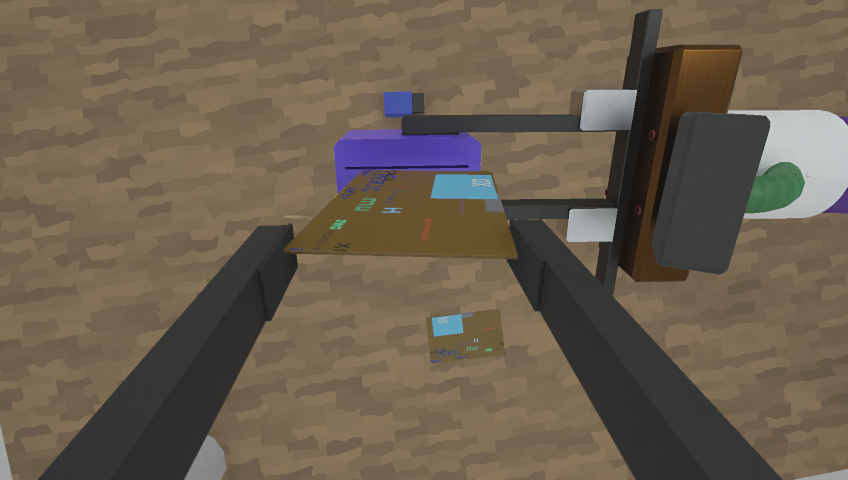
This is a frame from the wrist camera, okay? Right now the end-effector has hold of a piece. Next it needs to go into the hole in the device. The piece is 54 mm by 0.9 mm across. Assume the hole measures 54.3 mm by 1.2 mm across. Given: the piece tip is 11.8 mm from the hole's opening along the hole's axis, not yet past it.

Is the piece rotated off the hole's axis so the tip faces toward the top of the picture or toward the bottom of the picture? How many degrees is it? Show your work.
Tip at (426, 171)
50 mm back along its center line: (414, 207)
If it were straight, that would be at (436, 203)
The difference has a component of 4.2 px toward the bottom of the picture
At about 3.17 px/mm, that's 4.2 / 3.17 = 1.3 mm
Its back end leans asin(1.3 / 50) = 1° that way, so its tip points toward the top of the picture
So: 1° up

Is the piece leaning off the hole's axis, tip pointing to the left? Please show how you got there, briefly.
Tip at (426, 171)
50 mm back along its center line: (414, 207)
If it were straight, that would be at (436, 203)
The difference has a component of 21.9 px to the left
At about 3.27 px/mm, that's 21.9 / 3.27 = 6.7 mm
Its back end leans asin(6.7 / 50) = 8° that way, so its tip points to the right
So: No

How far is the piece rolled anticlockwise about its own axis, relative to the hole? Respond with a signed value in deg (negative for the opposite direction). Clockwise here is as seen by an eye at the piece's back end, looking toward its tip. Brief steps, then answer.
Across its tip, its midline runs from (365, 170) to (488, 172)
Matched to the hole, that would run from (365, 170) to (488, 172)
So it's rolled about 0°
So: 0

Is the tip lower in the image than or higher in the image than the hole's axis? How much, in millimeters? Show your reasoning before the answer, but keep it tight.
Tip at (426, 171), hole at (407, 167)
Gap along the axis ≈ 11.8 mm
Pushed straight in, it lands at (424, 166)
Its miss has a component of 0.9 px toward the top of the picture
Scale that way ≈ 2.28 px/mm
Offset = 0.9 / 2.28 = 0.4 mm
So: 0.4 mm higher
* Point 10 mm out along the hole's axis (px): (407, 171)
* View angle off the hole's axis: 11°
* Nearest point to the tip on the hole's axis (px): (407, 172)
